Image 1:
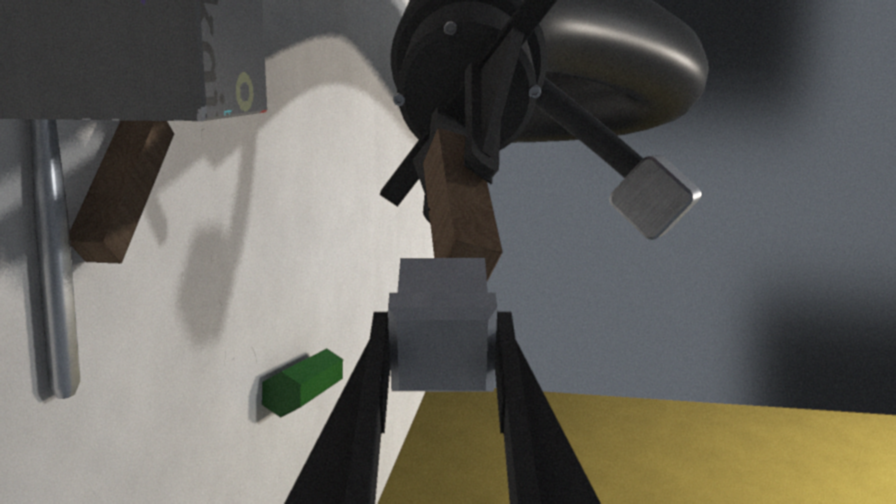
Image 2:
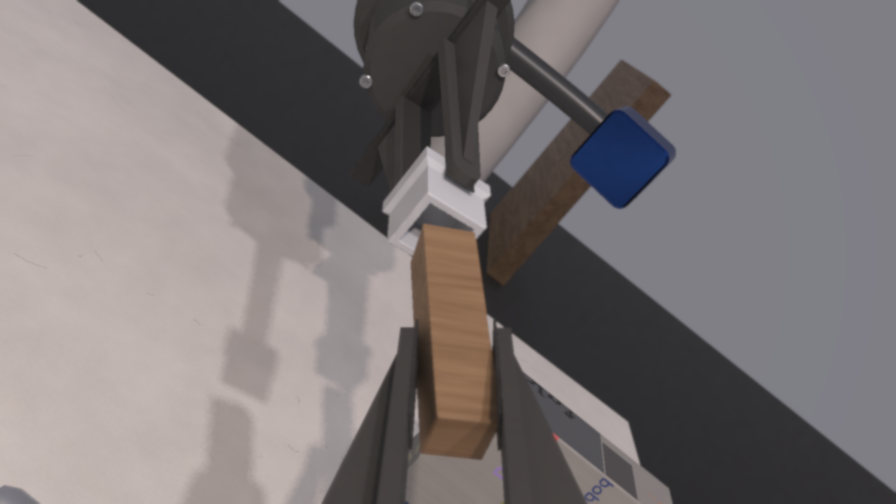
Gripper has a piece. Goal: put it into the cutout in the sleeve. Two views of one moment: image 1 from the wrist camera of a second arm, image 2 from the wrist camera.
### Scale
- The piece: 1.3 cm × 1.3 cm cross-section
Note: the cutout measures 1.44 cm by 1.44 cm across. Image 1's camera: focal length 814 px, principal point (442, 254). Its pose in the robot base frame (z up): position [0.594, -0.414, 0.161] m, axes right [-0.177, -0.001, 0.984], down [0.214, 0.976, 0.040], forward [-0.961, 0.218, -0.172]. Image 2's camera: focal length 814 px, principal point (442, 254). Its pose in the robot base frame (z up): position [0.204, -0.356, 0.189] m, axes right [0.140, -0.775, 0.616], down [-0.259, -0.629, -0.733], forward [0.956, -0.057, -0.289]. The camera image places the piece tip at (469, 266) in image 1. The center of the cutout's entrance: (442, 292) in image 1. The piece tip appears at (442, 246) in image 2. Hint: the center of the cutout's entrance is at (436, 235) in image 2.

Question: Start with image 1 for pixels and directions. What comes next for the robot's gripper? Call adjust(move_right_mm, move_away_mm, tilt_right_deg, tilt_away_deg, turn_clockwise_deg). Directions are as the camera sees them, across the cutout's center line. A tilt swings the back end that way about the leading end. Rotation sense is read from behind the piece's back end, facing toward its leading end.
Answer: adjust(-6.7, -3.5, 4, 7, 21)
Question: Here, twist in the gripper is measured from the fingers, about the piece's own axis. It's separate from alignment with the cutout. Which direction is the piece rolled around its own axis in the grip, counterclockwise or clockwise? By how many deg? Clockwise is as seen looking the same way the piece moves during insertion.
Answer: clockwise, 16°
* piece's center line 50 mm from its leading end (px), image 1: (452, 162)
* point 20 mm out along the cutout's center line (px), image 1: (442, 248)
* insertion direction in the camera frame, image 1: [0.00, 0.52, -0.86]
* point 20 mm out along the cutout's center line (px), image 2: (437, 279)
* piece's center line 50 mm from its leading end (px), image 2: (457, 410)
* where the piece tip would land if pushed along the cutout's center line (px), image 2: (441, 211)
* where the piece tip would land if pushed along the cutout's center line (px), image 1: (471, 303)
